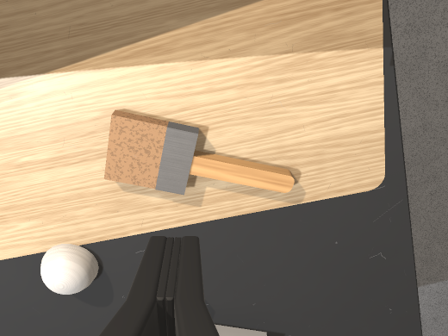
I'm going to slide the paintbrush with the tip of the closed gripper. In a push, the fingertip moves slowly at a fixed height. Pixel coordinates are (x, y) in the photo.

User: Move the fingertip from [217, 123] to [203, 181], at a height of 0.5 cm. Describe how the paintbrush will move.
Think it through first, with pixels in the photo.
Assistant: In the photo, it goes mostly down.
The center of mass is at [182, 160].
The push's line passes right of the center of mass.
Pushing down, right of the center of mass, turns it clockwise.
Answer: It slides, and turns clockwise by about 25° (seen from above).
